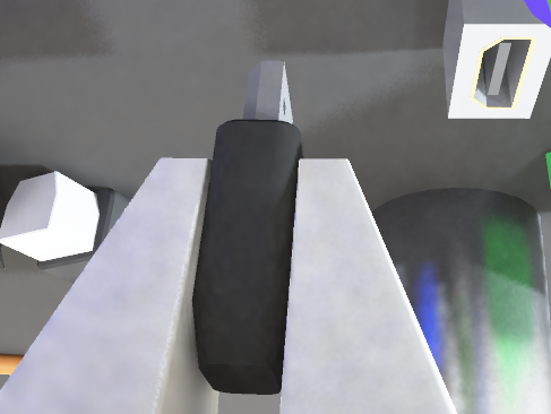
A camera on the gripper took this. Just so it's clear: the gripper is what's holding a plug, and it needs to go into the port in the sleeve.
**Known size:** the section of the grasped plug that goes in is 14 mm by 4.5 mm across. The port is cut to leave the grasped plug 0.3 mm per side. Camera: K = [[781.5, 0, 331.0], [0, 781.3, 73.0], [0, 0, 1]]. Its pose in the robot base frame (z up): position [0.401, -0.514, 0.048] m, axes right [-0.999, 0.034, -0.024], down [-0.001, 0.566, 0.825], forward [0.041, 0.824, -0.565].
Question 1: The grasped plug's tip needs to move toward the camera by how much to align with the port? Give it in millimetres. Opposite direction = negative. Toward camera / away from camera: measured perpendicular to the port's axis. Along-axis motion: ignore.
+2.3
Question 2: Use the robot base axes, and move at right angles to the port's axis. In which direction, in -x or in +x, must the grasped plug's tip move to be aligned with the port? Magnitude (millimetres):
-x, 28.4 mm
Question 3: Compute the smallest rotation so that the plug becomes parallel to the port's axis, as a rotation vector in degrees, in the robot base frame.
[0, -1, 0]
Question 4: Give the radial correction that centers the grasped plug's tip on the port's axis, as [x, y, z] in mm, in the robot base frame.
[-28.4, -3.2, 0.0]
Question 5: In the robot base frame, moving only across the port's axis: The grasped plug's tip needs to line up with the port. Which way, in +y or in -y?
-y
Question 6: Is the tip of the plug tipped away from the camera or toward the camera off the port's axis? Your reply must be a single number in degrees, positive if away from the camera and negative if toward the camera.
0
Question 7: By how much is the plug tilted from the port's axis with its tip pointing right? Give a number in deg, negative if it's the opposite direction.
+1
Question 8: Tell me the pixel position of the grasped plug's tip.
[271, 90]
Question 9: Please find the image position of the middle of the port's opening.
[499, 75]
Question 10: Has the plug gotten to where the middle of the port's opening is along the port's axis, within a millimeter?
Yes
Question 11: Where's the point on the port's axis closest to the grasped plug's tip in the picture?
[499, 76]
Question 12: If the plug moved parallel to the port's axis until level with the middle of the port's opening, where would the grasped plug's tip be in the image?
[271, 89]
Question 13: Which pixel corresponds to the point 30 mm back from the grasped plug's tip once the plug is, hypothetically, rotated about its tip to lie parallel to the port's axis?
[252, 328]
